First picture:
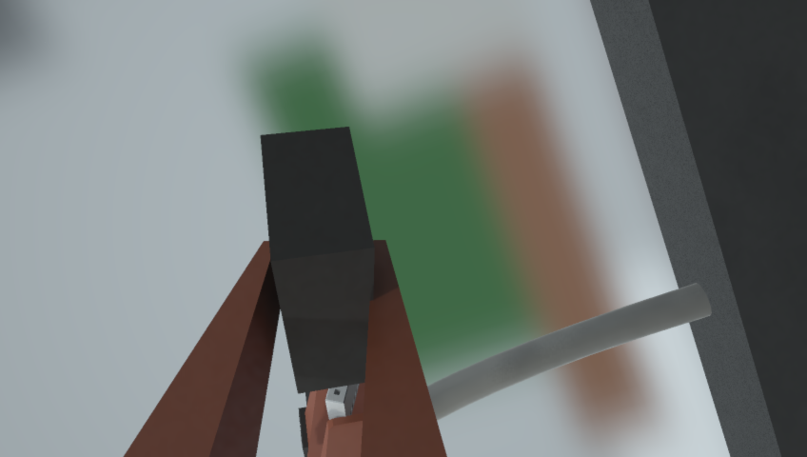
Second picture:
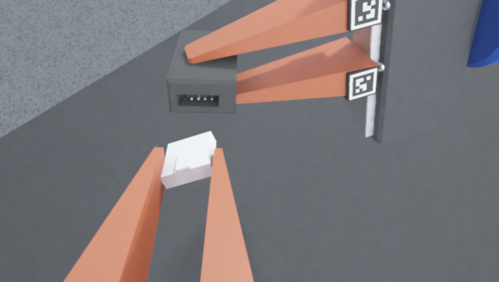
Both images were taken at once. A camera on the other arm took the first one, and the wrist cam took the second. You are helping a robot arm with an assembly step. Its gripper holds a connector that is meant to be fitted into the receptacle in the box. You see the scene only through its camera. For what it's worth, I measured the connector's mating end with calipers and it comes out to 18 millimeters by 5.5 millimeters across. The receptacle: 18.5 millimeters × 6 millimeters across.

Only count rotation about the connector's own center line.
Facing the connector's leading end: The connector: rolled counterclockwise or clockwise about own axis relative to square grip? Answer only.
clockwise
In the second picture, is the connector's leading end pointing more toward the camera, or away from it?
away
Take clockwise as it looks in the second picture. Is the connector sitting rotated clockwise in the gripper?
no
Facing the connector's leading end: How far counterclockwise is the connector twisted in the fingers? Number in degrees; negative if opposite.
-22
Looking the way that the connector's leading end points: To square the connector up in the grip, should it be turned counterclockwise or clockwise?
clockwise
